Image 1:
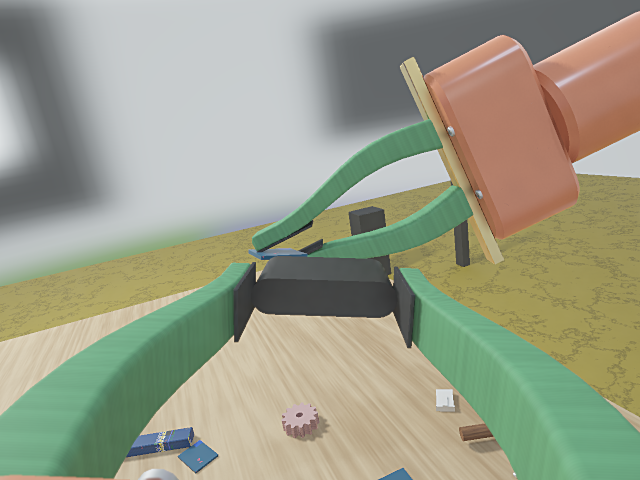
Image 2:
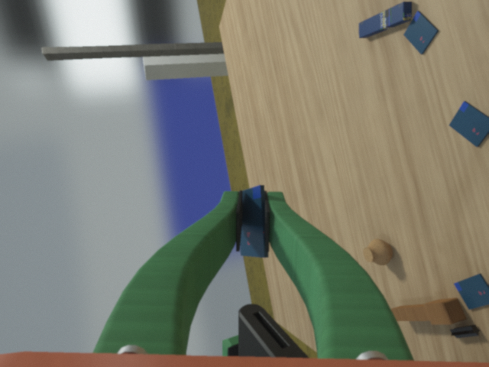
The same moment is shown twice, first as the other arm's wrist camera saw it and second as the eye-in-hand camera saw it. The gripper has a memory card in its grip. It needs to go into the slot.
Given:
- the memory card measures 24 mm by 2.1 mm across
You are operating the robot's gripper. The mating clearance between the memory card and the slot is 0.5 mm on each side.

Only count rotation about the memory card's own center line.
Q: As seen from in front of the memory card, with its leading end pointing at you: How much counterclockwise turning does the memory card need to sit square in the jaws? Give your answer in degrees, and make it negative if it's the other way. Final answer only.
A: 27.7
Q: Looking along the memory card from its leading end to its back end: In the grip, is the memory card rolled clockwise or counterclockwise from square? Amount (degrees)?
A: 27.7° clockwise
